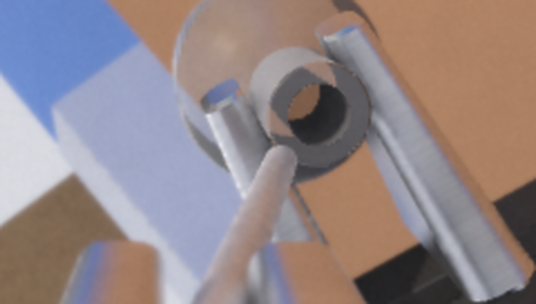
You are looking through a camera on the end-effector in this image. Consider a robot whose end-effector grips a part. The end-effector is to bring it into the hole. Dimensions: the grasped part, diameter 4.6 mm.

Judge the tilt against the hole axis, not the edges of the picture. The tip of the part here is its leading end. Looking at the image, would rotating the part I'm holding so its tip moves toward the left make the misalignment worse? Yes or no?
No
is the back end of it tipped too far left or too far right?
left
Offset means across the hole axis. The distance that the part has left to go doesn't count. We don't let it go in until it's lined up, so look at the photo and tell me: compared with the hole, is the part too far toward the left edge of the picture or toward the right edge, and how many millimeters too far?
Toward the left edge, 6 mm
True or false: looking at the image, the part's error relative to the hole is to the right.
False
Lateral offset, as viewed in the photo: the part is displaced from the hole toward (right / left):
Left
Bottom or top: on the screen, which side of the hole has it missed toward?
bottom
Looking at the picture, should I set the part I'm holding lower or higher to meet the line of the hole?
higher
